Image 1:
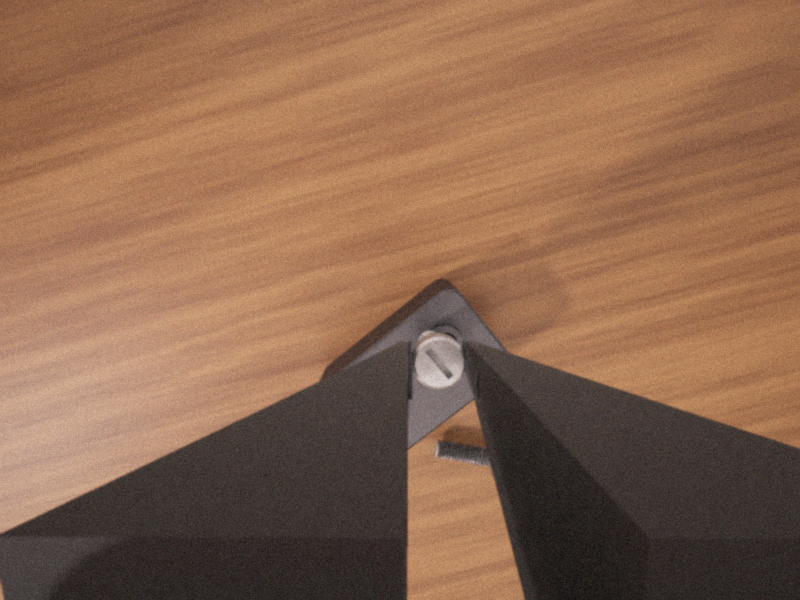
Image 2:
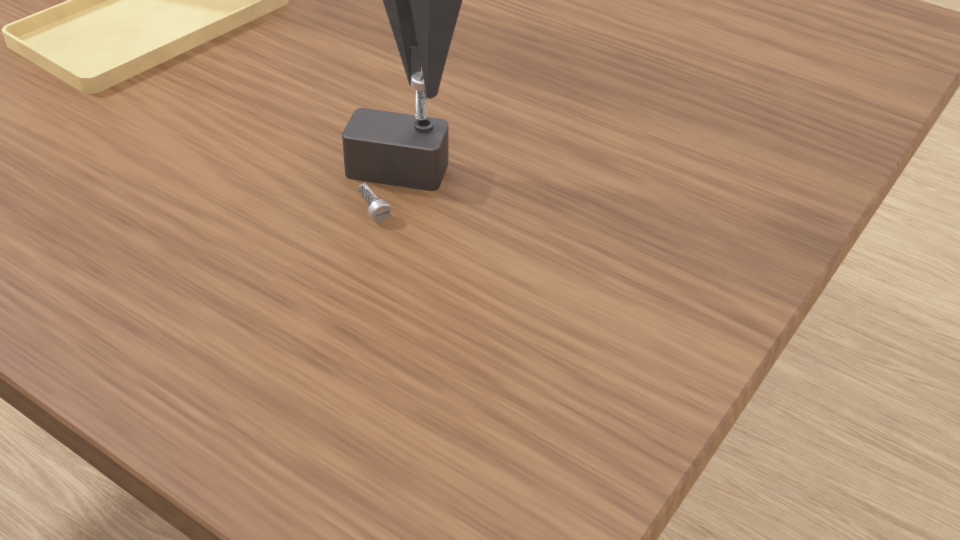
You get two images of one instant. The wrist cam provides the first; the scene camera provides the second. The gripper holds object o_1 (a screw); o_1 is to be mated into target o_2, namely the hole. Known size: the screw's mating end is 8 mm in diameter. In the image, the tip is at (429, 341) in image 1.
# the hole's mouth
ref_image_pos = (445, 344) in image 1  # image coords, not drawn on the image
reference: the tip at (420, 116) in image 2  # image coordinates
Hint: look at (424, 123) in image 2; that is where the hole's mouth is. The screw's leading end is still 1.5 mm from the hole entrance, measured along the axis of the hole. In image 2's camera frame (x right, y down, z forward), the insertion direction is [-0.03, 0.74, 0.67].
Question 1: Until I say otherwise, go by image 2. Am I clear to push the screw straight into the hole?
Not yet. Swing the screw's tail end 3° left, pivoting on its tip. Move the screw 0.23 cm right and 0.54 cm closer to the camera. Then push it straight in.
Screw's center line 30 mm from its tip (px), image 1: (438, 362)
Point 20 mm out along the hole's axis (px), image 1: (451, 360)
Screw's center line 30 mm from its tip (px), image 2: (422, 79)
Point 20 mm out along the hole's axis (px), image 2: (423, 98)
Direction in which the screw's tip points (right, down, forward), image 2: [-0.08, 0.74, 0.67]
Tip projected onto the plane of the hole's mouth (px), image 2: (420, 118)
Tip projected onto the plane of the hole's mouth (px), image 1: (429, 340)
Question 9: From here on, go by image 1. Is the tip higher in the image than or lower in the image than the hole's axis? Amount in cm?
Higher, 0.14 cm
